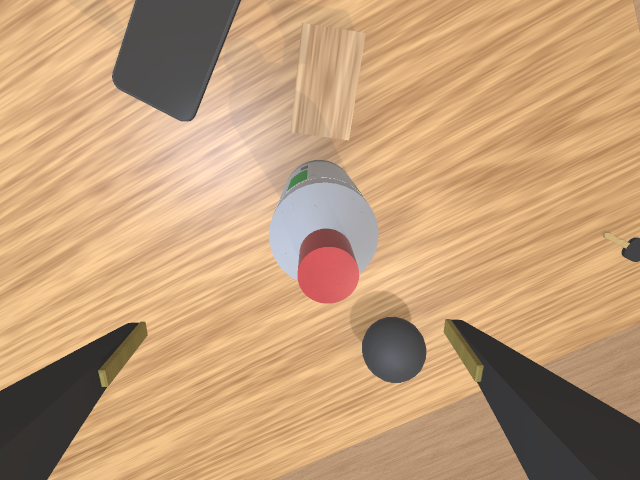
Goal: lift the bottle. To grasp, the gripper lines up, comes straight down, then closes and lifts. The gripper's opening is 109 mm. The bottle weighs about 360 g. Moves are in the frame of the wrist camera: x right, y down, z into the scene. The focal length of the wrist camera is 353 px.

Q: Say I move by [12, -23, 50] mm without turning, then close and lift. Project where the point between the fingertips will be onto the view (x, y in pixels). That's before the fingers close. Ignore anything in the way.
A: [326, 257]

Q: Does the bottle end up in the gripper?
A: Yes
